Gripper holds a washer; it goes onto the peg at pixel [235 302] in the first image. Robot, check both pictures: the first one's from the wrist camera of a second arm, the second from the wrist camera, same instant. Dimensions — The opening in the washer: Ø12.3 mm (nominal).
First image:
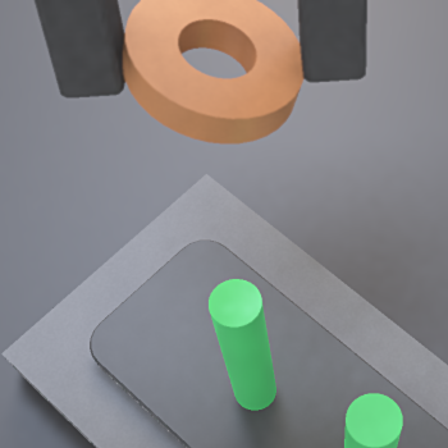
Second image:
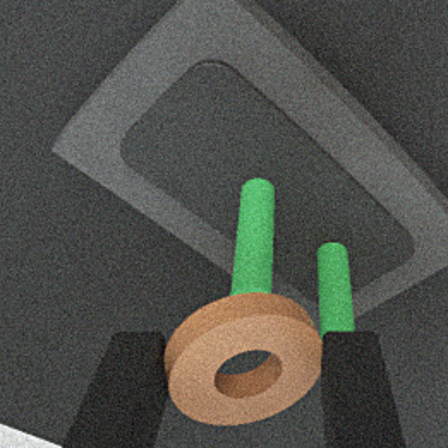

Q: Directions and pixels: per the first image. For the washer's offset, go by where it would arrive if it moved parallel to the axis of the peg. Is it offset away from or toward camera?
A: Away
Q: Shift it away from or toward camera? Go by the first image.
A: Toward
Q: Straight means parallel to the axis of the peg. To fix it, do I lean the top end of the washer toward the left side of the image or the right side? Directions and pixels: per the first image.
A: Left side
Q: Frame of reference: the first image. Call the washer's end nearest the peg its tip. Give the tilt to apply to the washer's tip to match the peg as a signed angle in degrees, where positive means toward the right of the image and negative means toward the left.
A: +18°
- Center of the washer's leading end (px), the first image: (211, 76)
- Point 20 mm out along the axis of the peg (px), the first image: (222, 247)
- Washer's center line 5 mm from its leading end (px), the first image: (216, 52)
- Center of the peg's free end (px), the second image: (250, 300)
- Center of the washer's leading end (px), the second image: (240, 351)
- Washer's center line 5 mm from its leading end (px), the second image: (247, 371)
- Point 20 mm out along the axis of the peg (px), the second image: (246, 364)
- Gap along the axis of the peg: 0.0344 m
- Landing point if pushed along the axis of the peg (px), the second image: (249, 229)
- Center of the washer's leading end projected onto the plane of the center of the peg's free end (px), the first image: (234, 199)
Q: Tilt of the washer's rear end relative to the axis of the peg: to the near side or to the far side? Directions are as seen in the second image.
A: Near side
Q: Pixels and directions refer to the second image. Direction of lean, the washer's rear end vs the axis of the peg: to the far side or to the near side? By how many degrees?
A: Near side, 5°
